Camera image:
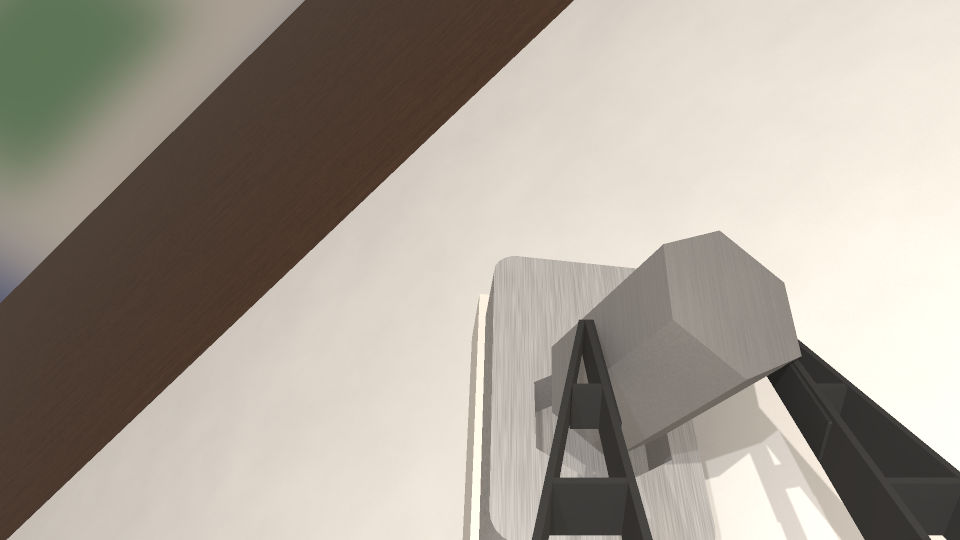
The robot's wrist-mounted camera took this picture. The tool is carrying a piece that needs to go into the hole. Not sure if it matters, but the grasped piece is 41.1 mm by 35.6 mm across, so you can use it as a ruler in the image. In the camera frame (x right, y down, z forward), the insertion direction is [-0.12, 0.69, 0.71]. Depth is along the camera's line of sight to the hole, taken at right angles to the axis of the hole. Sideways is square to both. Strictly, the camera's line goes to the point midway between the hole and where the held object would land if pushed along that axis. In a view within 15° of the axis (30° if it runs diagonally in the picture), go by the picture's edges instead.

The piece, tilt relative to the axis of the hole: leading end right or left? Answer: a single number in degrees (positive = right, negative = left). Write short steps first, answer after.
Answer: Leading end at [605, 391]
50 mm back along its center line: [715, 312]
If it were straight, that would be at [655, 274]
The difference has a component of 70.1 px right
At about 4.3 px/mm, that's 70.1 / 4.3 = 16.3 mm
Its back end leans asin(16.3 / 50) = 19° that way, so its leading end points left
Answer: -19
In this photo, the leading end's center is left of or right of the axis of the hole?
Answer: left
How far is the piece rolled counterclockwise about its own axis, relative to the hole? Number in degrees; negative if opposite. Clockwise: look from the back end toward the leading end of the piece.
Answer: +1
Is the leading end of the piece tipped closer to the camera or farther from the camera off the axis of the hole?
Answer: farther
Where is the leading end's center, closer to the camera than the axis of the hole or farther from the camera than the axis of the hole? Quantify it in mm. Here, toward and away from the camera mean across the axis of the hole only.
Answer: farther, 1.9 mm
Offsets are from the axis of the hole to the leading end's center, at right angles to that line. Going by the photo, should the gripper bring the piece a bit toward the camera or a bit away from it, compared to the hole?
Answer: A bit toward the camera, 1.9 mm.
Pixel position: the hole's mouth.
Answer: [600, 419]
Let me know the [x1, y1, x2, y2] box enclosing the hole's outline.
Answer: [534, 361, 670, 487]
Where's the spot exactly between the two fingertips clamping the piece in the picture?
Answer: [674, 336]
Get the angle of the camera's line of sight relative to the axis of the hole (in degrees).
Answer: 36 degrees
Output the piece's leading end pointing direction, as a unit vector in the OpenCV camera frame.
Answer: [-0.39, 0.51, 0.77]
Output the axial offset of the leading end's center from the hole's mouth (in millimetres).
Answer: 10.9 mm
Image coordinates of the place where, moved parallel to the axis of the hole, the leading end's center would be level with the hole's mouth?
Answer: [597, 412]
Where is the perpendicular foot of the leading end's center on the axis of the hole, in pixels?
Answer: [609, 399]
